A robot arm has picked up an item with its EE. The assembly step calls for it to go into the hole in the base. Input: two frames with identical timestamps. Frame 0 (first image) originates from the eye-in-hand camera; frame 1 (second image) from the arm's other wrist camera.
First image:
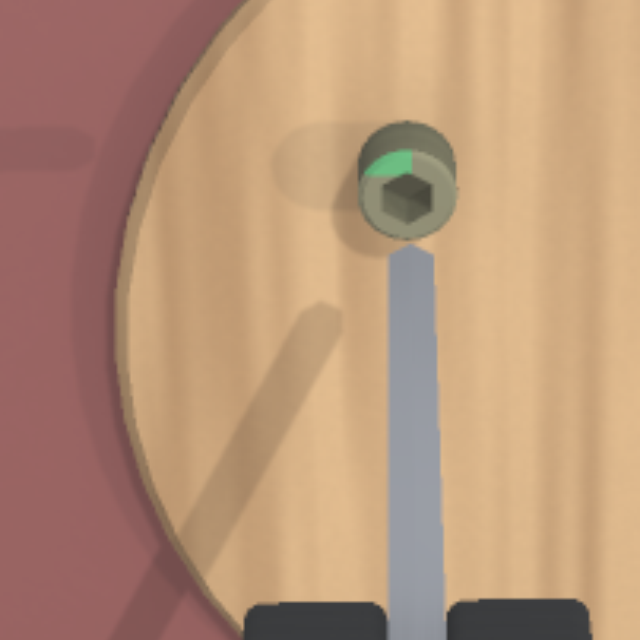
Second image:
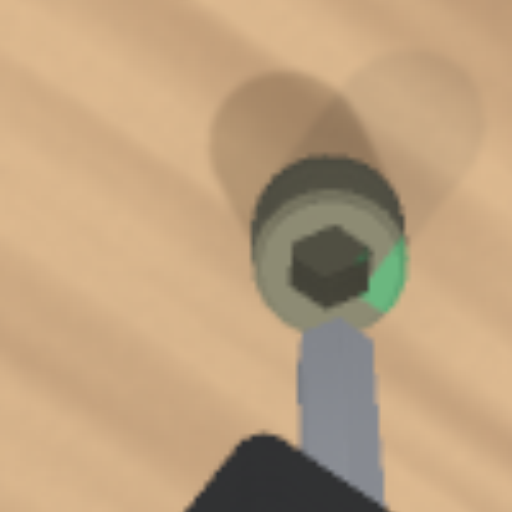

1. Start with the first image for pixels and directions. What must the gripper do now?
It's lined up and straight, so push it straight in.
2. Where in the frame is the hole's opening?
(407, 198)
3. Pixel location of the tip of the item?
(411, 265)
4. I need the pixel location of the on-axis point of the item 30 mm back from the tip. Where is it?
(415, 535)
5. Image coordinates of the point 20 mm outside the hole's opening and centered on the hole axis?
(410, 348)
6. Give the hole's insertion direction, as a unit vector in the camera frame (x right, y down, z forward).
[-0.01, -0.36, 0.93]
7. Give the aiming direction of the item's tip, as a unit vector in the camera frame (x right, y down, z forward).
[-0.01, -0.36, 0.93]
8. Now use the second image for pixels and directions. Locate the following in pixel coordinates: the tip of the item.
(334, 353)
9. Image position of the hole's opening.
(330, 267)
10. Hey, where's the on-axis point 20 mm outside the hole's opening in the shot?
(340, 448)
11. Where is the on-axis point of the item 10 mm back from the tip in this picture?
(339, 447)
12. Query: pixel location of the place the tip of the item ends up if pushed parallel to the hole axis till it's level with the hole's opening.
(329, 271)
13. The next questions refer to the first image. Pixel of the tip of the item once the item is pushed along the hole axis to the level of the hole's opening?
(409, 197)
